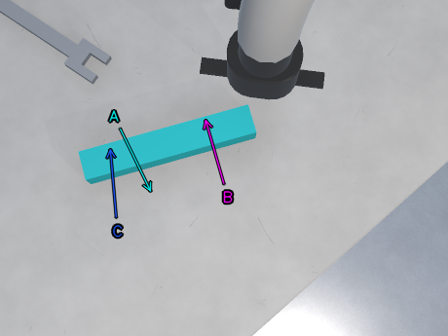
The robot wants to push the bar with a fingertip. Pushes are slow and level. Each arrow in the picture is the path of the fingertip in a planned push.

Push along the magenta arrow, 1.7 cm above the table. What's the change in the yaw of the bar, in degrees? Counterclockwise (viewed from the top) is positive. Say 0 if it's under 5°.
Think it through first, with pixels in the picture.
The push goes from [223, 183] to [205, 120].
In the picture, it goes mostly up.
The center of mass is at [168, 144].
The push's line passes right of the center of mass.
Pushing up, right of the center of mass, turns it counterclockwise.
Answer: 22
